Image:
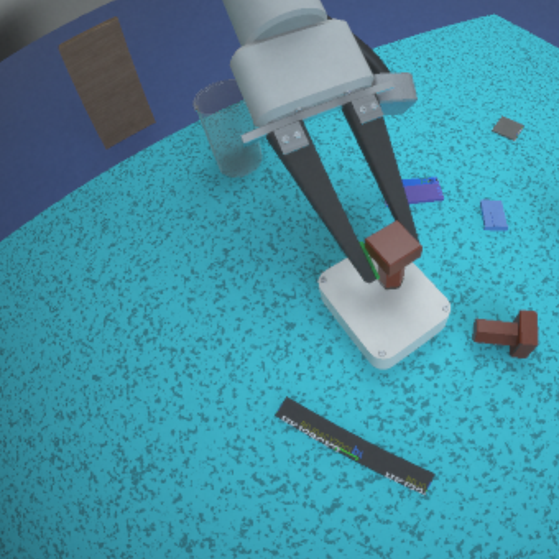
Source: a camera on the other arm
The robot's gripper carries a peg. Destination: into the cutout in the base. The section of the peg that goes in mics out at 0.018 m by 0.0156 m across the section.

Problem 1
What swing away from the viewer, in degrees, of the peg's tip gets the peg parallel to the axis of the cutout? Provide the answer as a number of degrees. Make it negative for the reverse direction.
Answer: 0
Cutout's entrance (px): (390, 278)
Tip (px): (391, 277)
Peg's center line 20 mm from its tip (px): (392, 261)
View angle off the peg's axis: 31 degrees
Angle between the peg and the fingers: 53 degrees
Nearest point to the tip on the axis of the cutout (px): (390, 277)
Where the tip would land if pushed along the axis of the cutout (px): (391, 279)
